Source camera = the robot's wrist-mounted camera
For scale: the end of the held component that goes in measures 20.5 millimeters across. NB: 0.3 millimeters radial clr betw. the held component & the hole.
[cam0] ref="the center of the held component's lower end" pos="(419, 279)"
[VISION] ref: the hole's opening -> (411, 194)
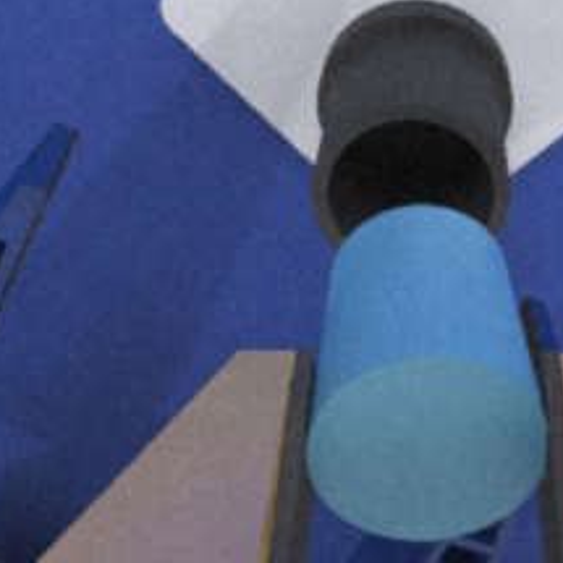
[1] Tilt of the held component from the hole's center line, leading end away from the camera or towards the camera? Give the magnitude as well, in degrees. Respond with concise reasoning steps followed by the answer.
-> Leading end at (419, 279)
20 mm back along its center line: (427, 424)
If it were straight, that would be at (415, 415)
The difference has a component of 8.9 px away from the camera
At about 8.79 px/mm, that's 8.9 / 8.79 = 1.0 mm
Its tail end leans asin(1.0 / 20) = 3° that way, so its leading end points towards the camera
=> Towards, 3 degrees
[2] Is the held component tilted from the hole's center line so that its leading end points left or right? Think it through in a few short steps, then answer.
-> Leading end at (419, 279)
20 mm back along its center line: (427, 424)
If it were straight, that would be at (415, 415)
The difference has a component of 12.1 px right
At about 10.9 px/mm, that's 12.1 / 10.9 = 1.1 mm
Its tail end leans asin(1.1 / 20) = 3° that way, so its leading end points left
=> Left
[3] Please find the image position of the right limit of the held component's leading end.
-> (505, 278)
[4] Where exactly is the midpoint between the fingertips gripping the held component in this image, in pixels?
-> (427, 393)
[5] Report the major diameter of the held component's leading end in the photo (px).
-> 175 px
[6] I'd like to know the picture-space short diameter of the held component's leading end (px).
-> 141 px
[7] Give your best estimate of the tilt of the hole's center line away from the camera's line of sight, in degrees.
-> 32 degrees
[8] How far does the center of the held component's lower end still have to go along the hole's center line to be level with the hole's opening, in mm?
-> 17.1 mm
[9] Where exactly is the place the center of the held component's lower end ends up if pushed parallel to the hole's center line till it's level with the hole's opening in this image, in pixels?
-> (421, 194)
